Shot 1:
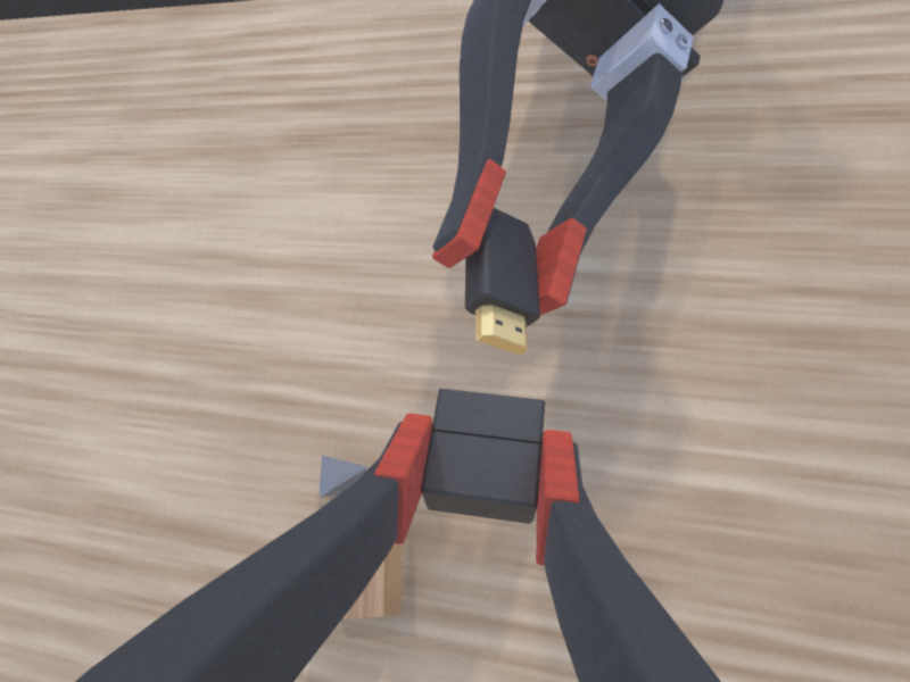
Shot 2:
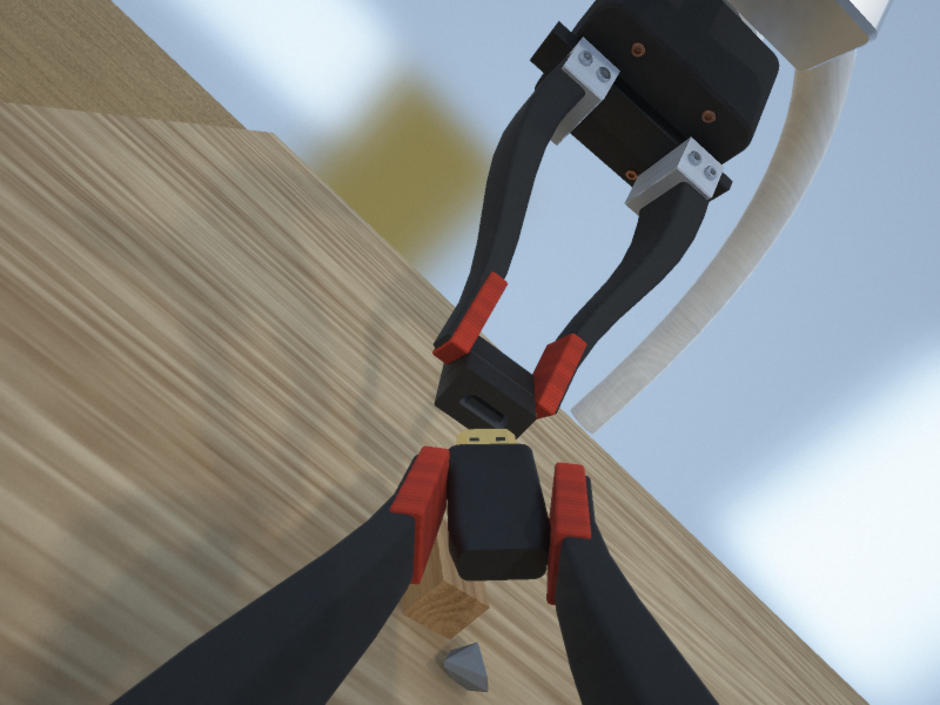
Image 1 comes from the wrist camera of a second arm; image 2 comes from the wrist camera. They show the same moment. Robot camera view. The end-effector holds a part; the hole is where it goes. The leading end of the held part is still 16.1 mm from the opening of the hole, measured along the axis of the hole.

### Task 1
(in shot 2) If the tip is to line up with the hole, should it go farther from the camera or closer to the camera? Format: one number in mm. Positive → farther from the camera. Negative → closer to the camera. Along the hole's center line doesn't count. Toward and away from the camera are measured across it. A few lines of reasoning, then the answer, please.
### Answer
Shot 2: tip at (485, 436), hole at (485, 411)
Shot 1: tip at (503, 344), hole at (491, 407)
Let g be the gap along the axis, d the offset away from shot 2's camera, and s the offset to the right in shot 2
s ≈ 0.5 mm
In shot 2 it looks 5.9 mm out along the axis: 0.53 g + 0.85 d = 5.9
In shot 1 it looks 15.8 mm out along the axis: 0.91 g - 0.36 d + 0.22 s = 15.8
Solving: g = 16.0 mm, d = -3.1 mm
Answer: +3.1
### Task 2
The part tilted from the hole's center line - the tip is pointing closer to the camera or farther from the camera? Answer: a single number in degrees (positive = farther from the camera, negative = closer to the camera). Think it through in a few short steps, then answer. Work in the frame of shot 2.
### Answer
If it were straight, the part would be seen about 34° from end-on
It's seen about 37° from end-on
Its rear end leans 37 - 34 = 3° farther from the camera, so its tip points closer to the camera
Answer: -3
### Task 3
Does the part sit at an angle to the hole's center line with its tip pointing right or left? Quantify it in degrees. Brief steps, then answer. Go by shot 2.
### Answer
Tip at (485, 436)
30 mm back along its center line: (498, 528)
If it were straight, that would be at (478, 522)
The difference has a component of 19.7 px right
At about 5.1 px/mm, that's 19.7 / 5.1 = 3.9 mm
Its rear end leans asin(3.9 / 30) = 7° that way, so its tip points left
Answer: left, 7°
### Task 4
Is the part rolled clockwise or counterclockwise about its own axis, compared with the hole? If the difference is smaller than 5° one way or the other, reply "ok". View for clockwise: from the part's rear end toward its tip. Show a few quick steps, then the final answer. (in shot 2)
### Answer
Across its tip, its midline runs from (456, 436) to (514, 435)
Matched to the hole, that would run from (462, 422) to (507, 449)
So it's rolled about 36° counterclockwise
Answer: counterclockwise
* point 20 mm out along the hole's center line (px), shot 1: (500, 336)
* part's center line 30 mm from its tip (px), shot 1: (501, 248)
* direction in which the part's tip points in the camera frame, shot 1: [-0.02, 0.87, -0.49]
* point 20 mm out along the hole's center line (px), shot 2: (481, 455)
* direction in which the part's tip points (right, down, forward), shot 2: [-0.06, -0.48, 0.87]
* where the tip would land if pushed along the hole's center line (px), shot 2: (488, 401)
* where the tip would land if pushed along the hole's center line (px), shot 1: (496, 403)
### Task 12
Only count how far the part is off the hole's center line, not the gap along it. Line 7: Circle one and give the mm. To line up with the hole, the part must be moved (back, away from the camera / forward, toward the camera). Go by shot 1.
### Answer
Back, away from the camera, 2.8 mm
